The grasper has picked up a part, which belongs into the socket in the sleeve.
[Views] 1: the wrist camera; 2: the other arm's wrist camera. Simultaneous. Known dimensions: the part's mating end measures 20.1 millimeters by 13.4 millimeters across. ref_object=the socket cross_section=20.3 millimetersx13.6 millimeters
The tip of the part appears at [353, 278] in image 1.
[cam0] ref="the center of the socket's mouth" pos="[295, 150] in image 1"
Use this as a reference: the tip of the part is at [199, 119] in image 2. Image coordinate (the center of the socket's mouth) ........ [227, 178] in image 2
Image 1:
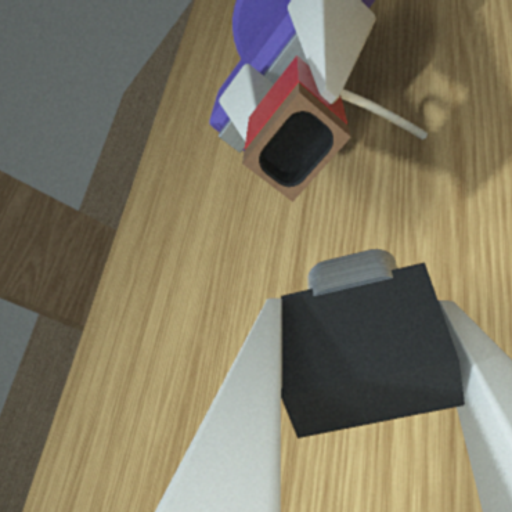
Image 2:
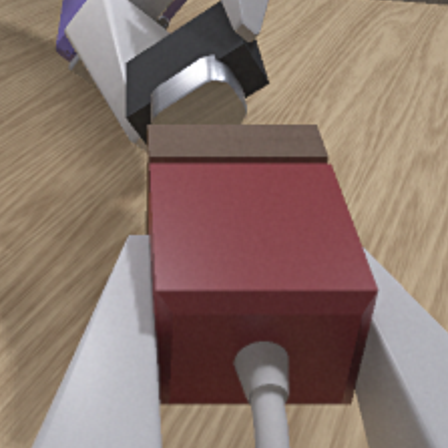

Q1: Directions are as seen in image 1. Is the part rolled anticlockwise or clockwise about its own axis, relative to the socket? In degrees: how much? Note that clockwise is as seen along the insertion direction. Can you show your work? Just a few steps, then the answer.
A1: Across its tip, its midline runs from [312, 287] to [394, 268]
Matched to the socket, that would run from [325, 304] to [383, 249]
So it's rolled about 35° clockwise
Answer: 35° clockwise

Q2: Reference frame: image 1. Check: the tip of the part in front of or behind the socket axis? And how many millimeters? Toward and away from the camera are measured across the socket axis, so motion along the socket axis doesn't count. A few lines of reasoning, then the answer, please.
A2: Image 1: tip at [353, 278], socket at [295, 150]
Image 2: tip at [199, 119], socket at [227, 178]
Let g be the gap along the axis, d the offset away from image 1's camera, and s the offset to the right in image 1
s ≈ 10.9 mm
In image 1 it looks 28.1 mm out along the axis: 0.36 g + 0.93 d - 0.08 s = 28.1
In image 2 it looks 13.6 mm out along the axis: 0.53 g - 0.73 d - 0.42 s = 13.6
Solving: g = 50.4 mm, d = 11.7 mm
Answer: 11.7 mm behind

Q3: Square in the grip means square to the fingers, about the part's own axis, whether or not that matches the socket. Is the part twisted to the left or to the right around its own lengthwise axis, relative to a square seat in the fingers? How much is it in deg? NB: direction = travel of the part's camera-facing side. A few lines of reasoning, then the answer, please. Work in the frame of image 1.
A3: Across its tip, its midline runs from [312, 287] to [394, 268]
Square in the fingers, that would run from [311, 277] to [395, 278]
So it's rolled about 17° to the left
Answer: 17° left

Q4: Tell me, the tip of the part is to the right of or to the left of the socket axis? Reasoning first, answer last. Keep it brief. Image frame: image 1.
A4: Tip at [353, 278], socket at [295, 150]
Gap along the axis ≈ 50.4 mm
Pushed straight in, it lands at [337, 184]
Its miss has a component of 37.9 px to the right
Scale that way ≈ 3.48 px/mm
Offset = 37.9 / 3.48 = 10.9 mm
Answer: right
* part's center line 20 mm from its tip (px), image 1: [362, 333]
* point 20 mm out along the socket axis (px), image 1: [297, 180]
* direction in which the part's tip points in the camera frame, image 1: [-0.03, -0.62, 0.78]
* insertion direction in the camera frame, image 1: [-0.03, -0.62, 0.78]
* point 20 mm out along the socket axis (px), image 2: [216, 118]
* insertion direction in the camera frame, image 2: [0.00, 0.62, -0.78]
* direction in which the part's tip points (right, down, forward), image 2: [0.00, 0.62, -0.79]
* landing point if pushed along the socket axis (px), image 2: [220, 259]

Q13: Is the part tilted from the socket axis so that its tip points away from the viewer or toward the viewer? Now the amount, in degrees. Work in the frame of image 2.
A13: 0°
